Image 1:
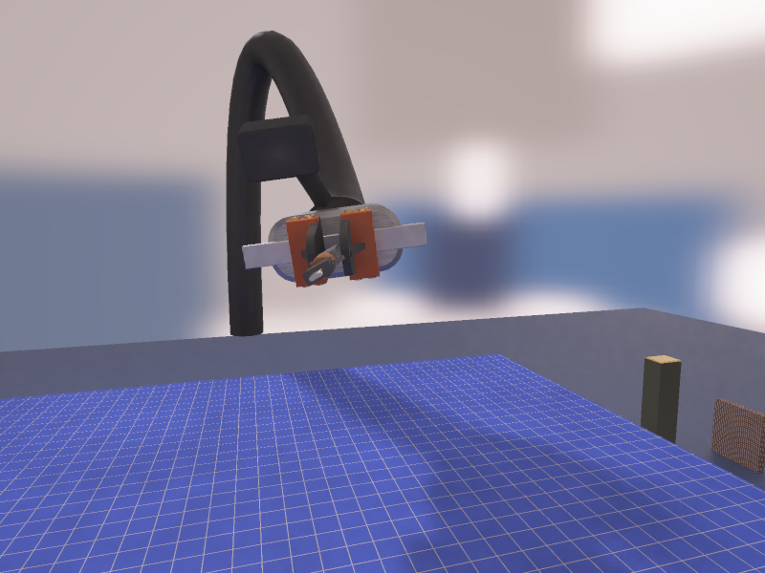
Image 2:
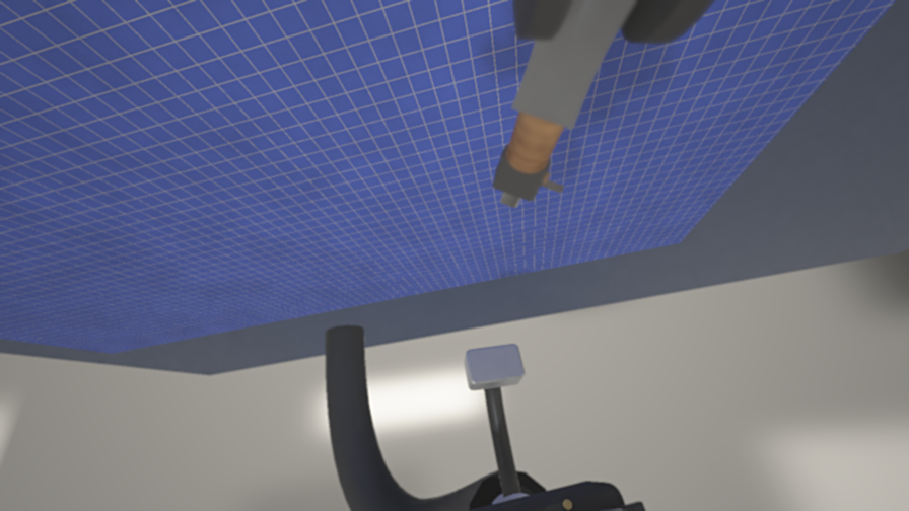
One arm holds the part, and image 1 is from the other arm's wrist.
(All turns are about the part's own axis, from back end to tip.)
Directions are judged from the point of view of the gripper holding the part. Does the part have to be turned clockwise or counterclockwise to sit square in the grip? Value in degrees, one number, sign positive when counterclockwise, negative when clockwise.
22
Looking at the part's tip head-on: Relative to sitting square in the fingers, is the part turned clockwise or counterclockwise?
counterclockwise
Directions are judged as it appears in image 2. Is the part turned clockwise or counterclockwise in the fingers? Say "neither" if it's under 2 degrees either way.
clockwise
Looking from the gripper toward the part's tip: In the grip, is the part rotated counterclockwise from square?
no
